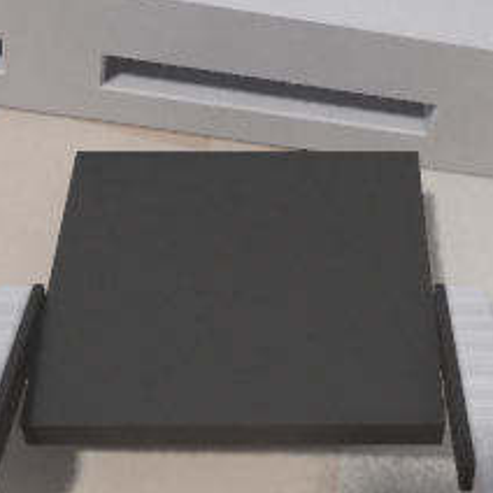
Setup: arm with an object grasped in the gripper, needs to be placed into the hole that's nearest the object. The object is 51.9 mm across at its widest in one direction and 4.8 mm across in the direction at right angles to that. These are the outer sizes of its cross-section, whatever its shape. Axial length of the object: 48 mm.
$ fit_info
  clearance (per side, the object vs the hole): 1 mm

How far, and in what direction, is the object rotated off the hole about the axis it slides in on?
11 degrees counterclockwise
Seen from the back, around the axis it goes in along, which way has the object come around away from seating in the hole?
Counterclockwise
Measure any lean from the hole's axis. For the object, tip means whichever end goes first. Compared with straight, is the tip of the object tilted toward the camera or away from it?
The tip is tilted 4° away from the camera.
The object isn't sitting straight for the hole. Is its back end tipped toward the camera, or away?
Toward
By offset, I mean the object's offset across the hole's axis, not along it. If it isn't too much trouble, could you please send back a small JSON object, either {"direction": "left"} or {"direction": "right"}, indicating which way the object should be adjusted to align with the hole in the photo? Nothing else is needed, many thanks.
{"direction": "right"}
